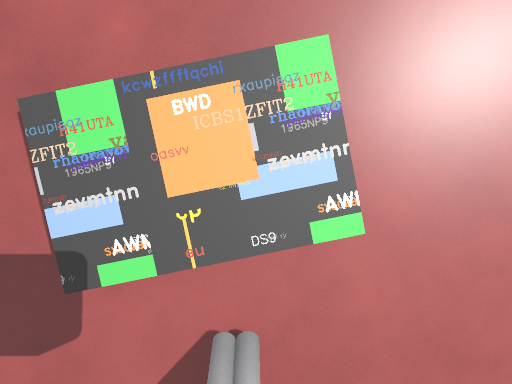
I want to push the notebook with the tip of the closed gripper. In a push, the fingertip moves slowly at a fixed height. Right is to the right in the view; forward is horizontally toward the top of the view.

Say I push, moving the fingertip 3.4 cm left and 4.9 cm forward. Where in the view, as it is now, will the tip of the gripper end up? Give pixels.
(155, 237)

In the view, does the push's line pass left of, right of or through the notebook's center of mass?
Left of it

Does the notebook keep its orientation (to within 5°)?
No.
